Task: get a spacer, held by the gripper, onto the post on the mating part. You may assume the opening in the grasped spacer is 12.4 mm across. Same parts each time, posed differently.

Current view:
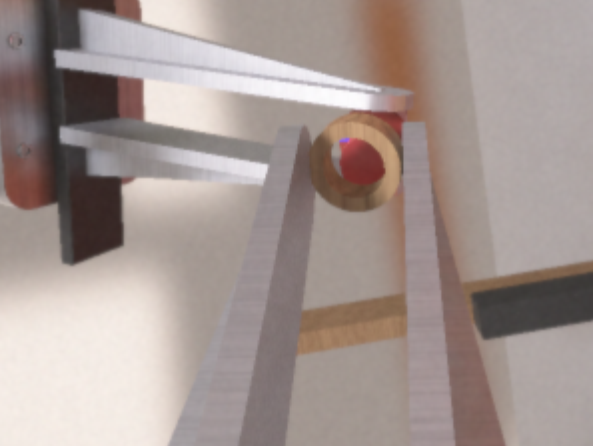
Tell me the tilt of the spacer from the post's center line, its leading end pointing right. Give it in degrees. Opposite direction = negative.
+8

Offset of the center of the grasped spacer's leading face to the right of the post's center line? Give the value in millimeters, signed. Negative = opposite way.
-0.7

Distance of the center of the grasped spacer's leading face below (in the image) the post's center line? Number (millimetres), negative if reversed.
-3.1

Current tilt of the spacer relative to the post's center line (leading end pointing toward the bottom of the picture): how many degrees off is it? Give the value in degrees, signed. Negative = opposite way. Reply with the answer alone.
-9
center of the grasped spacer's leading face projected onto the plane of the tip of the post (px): (363,149)
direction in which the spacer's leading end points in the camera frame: [0.14, -0.36, 0.92]

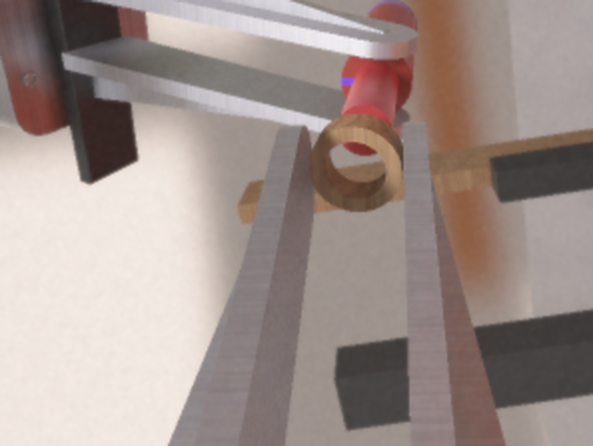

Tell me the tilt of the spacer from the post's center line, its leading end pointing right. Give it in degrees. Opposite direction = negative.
+3

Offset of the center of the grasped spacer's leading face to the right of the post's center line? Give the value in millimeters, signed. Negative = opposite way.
+0.4

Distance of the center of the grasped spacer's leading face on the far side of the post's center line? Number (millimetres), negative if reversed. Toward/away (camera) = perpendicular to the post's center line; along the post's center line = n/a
+1.7

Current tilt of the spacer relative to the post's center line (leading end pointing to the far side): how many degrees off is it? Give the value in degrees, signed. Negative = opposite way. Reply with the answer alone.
-2
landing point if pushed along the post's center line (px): (364,138)
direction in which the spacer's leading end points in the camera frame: [0.10, -0.47, 0.88]

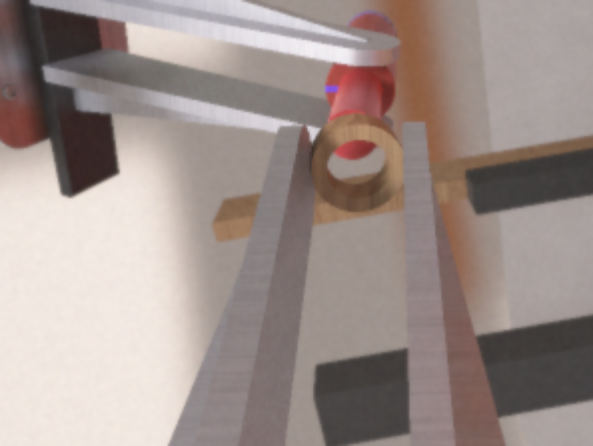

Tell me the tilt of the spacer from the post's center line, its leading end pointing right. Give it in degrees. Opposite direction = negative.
-9

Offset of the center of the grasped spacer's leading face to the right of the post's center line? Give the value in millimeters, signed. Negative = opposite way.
+1.6

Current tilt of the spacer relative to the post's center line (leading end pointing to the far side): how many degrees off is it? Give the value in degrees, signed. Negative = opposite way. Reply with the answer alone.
+2
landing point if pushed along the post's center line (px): (358,135)
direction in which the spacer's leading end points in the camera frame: [-0.15, -0.41, 0.90]

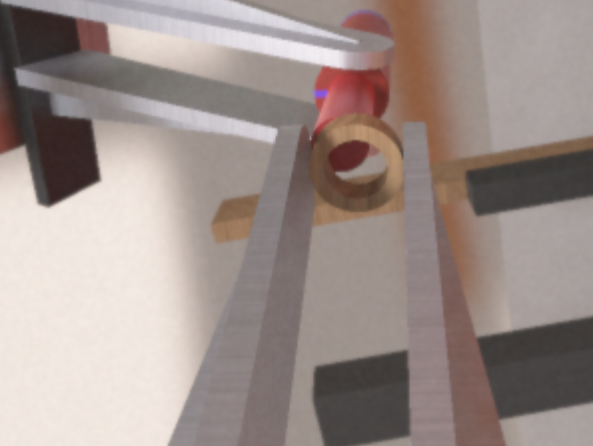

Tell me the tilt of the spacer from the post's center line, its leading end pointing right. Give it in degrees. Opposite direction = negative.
0

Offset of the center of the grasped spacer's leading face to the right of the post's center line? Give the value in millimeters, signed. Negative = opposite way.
+4.1

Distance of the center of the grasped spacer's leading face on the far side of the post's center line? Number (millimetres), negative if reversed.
+1.5

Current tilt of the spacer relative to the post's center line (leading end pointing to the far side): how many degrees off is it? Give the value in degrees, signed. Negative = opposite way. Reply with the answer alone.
0
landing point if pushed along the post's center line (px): (358,155)
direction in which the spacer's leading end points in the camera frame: [0.00, -0.42, 0.91]

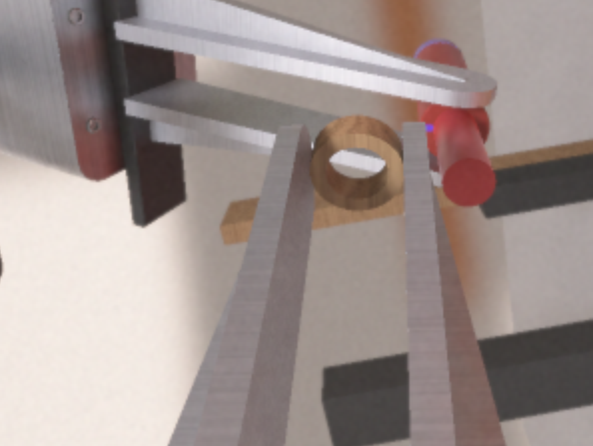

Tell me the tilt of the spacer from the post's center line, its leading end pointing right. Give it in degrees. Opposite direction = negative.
0

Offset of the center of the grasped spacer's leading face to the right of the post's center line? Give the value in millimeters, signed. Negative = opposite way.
-23.2

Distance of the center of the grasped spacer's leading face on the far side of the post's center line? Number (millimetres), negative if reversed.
-11.7

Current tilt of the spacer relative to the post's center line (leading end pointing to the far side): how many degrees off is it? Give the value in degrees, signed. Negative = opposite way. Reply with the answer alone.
-12
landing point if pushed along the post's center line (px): (359,141)
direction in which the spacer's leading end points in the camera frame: [-0.02, -0.59, 0.80]

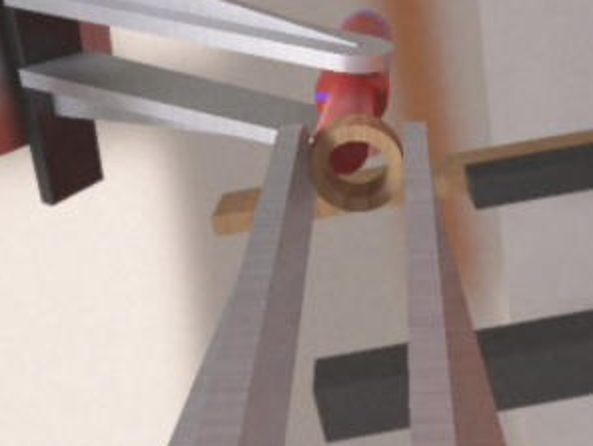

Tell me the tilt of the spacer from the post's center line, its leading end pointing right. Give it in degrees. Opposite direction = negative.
-1

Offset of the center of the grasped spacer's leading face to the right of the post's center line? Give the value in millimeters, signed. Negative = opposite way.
+3.9
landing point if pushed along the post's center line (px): (358,151)
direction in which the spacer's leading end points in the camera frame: [-0.02, -0.43, 0.90]

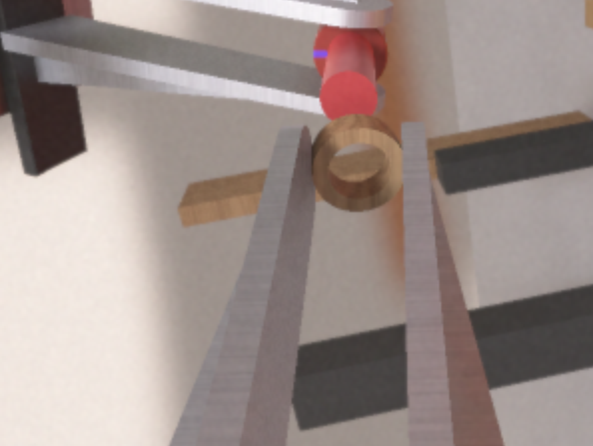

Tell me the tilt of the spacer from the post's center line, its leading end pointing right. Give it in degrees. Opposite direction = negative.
-7

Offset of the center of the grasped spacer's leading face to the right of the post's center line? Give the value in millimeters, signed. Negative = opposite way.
+1.8

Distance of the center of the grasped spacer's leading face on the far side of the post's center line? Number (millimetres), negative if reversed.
+9.7

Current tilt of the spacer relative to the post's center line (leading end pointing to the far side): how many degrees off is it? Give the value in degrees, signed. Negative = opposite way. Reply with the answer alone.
-3
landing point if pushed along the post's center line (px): (355,142)
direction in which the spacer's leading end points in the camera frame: [-0.17, -0.49, 0.85]

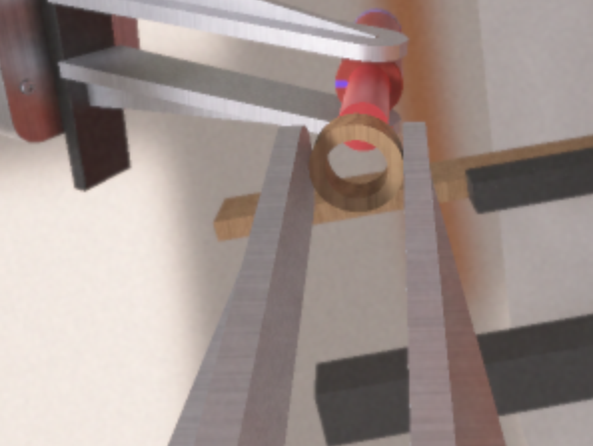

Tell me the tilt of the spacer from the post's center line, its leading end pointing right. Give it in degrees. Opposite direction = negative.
0

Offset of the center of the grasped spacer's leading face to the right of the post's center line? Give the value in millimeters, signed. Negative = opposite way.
0.0

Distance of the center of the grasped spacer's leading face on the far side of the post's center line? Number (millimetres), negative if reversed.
0.0

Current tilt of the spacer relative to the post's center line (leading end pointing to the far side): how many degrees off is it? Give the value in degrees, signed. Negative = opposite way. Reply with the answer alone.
0
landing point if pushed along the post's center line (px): (362,127)
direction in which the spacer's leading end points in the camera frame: [0.00, -0.42, 0.91]
